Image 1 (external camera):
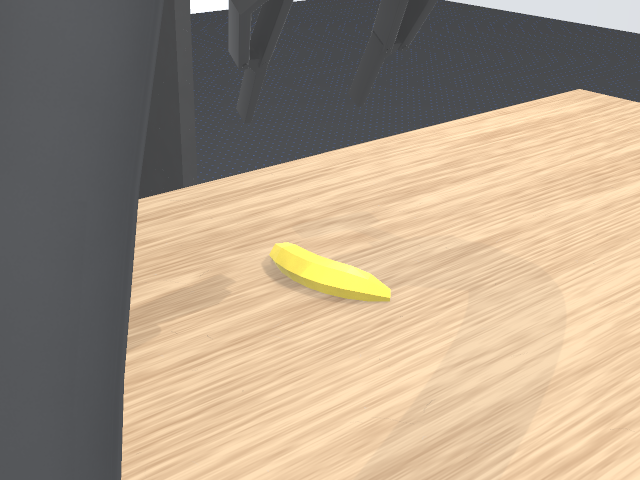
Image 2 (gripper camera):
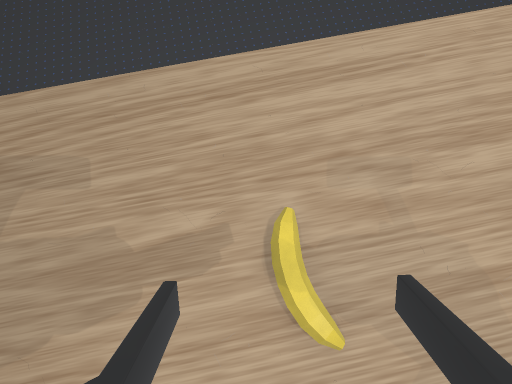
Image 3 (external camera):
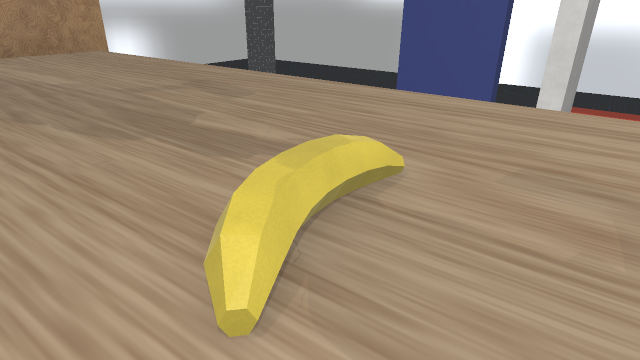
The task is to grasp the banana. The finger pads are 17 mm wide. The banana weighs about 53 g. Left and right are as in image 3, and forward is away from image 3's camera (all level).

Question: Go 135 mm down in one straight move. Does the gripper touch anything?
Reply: No
